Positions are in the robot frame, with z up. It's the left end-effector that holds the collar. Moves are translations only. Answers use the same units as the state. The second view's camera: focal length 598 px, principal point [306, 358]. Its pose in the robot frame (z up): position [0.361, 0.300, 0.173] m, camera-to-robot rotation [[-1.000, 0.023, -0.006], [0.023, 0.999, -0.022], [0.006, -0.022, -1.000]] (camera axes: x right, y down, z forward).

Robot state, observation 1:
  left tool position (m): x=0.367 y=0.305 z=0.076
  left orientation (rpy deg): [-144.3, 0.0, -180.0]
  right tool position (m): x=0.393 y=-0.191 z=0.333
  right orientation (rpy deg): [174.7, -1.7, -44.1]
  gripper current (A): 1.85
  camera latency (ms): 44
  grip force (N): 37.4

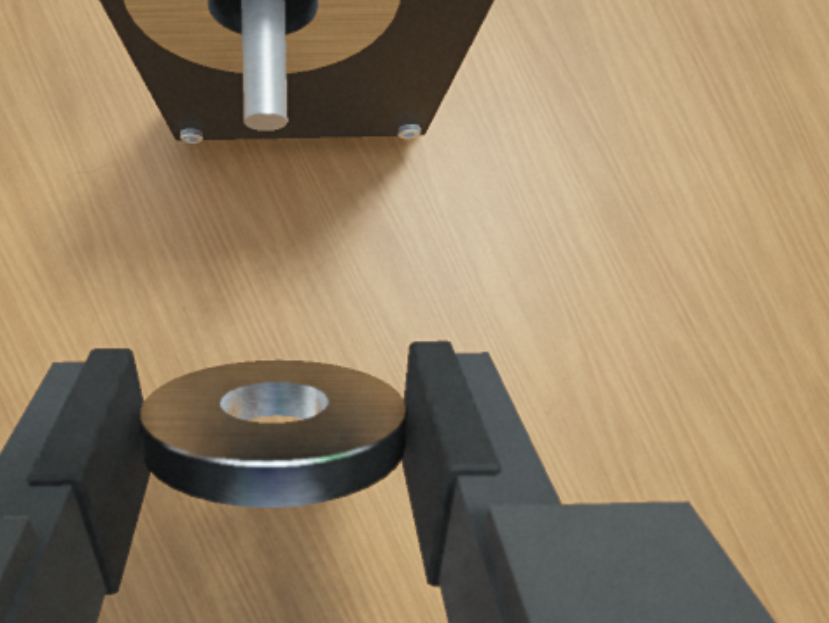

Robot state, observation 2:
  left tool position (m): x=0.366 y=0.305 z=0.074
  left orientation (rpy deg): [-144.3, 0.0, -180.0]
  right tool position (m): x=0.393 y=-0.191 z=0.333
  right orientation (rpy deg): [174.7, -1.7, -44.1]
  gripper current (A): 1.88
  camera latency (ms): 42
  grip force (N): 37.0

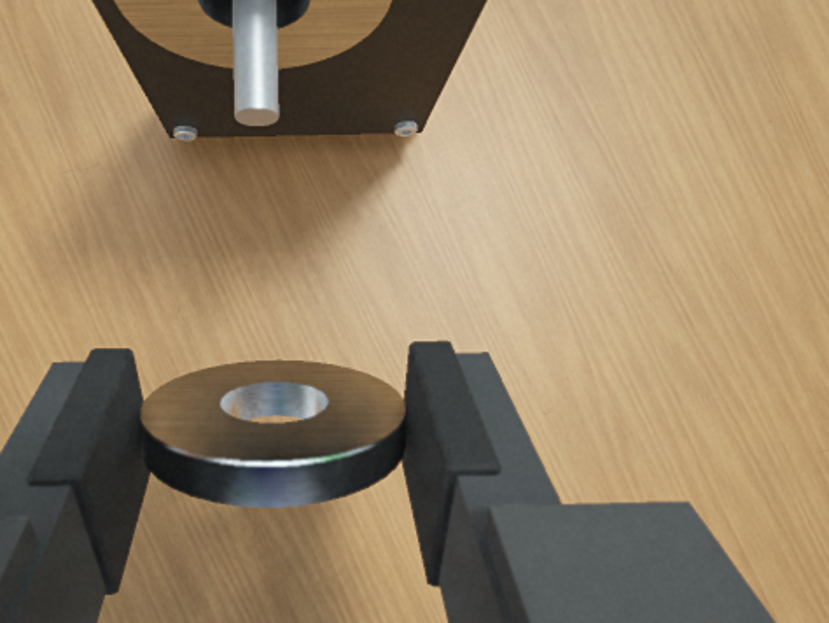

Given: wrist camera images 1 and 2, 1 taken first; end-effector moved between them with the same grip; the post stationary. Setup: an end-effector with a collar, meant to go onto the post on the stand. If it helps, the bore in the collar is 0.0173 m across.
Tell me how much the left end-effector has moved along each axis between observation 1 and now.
x=-0.001 y=0.000 z=-0.002
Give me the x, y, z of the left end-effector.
x=0.366 y=0.305 z=0.074
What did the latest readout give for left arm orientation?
[-144.3, 0.0, -180.0]
